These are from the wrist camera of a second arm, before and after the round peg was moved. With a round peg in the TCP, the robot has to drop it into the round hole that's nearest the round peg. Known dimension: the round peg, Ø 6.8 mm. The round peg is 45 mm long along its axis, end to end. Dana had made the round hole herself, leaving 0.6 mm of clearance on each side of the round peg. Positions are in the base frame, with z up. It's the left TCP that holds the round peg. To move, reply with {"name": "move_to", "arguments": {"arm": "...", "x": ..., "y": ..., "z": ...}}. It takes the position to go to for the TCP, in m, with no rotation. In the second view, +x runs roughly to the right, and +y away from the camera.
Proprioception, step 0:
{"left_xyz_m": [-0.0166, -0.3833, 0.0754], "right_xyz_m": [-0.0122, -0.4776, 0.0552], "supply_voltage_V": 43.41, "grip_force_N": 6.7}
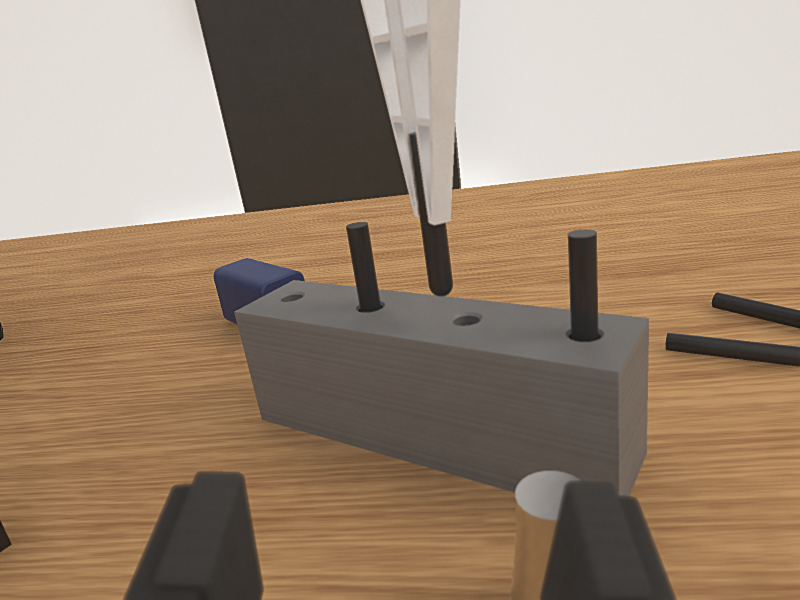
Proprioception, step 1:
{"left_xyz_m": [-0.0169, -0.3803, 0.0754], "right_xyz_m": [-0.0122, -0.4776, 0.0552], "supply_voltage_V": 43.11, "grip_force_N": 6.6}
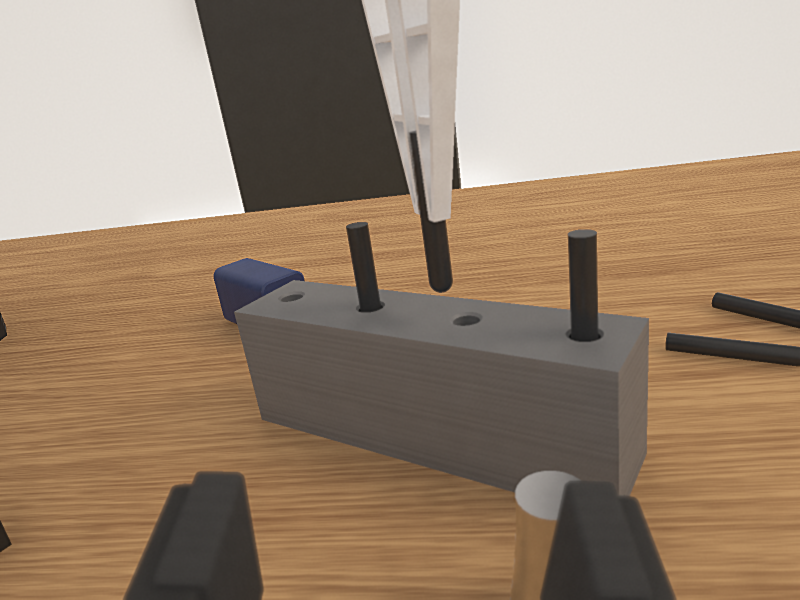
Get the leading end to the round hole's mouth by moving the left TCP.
{"name": "move_to", "arguments": {"arm": "left", "x": -0.0111, "y": -0.3789, "z": 0.0659}}
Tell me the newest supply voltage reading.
43.11 V
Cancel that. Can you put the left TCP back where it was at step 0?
{"name": "move_to", "arguments": {"arm": "left", "x": -0.0166, "y": -0.3833, "z": 0.0754}}
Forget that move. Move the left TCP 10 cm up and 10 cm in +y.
{"name": "move_to", "arguments": {"arm": "left", "x": -0.0169, "y": -0.2803, "z": 0.1754}}
